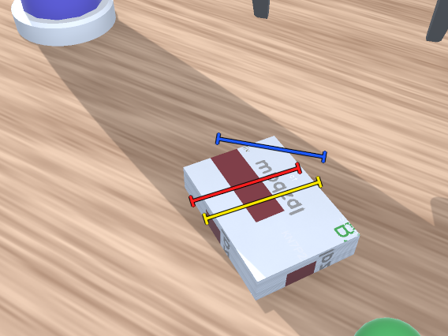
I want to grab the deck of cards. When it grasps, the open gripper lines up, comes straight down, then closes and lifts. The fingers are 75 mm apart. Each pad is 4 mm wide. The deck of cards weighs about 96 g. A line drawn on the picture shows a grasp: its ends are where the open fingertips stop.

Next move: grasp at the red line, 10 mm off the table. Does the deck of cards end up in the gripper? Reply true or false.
true
